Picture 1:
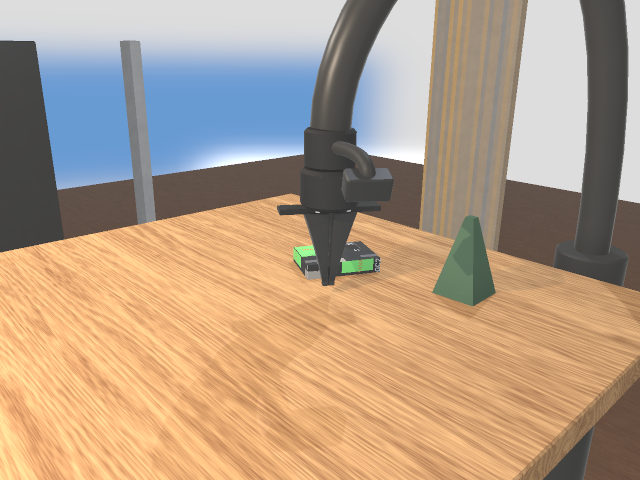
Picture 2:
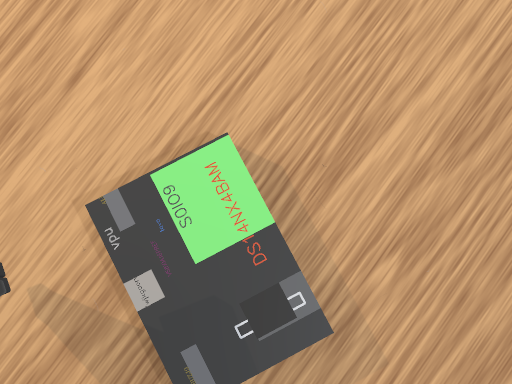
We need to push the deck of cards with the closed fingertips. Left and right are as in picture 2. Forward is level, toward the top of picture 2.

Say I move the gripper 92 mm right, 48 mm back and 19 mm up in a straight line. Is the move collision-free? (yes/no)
yes
